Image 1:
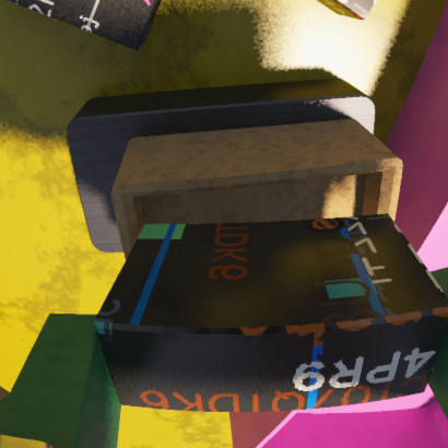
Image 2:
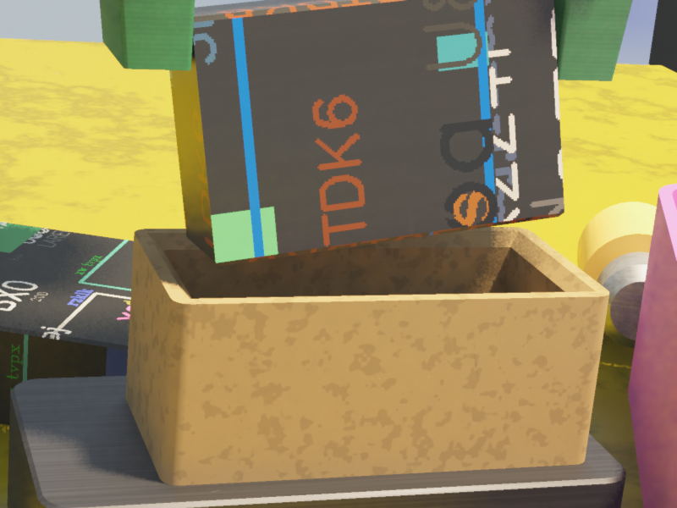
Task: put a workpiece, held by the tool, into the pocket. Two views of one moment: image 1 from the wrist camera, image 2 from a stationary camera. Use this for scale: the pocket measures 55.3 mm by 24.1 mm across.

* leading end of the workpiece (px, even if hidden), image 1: (268, 260)
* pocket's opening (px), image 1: (265, 237)
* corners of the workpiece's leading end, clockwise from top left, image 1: (149, 225), (383, 215), (375, 284), (159, 293)
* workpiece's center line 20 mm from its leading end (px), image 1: (272, 320)
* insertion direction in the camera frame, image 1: [-0.07, -0.33, 0.94]
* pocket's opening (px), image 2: (368, 261)
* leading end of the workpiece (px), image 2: (373, 229)
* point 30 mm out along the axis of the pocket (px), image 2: (388, 57)
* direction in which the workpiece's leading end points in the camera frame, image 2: [0.08, 0.97, 0.22]
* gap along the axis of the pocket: 5.6 mm
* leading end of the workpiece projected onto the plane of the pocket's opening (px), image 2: (370, 266)
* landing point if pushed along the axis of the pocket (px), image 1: (263, 244)
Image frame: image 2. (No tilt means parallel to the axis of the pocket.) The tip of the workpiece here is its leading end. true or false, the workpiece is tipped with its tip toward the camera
true
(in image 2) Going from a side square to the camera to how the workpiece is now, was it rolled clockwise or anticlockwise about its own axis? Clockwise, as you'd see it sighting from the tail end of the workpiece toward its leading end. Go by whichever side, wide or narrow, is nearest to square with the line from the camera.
anticlockwise
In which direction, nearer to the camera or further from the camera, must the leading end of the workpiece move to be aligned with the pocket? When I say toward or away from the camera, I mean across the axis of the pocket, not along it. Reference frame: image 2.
further
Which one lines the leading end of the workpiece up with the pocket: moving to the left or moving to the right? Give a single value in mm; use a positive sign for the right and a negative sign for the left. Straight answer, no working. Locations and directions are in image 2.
-0.4
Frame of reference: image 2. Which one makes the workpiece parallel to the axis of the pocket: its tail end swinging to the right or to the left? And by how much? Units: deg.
10 degrees right
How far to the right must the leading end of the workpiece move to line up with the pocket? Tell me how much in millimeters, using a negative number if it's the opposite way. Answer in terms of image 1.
0.8
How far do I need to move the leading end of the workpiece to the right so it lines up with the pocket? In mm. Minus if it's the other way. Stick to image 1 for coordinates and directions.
0.8
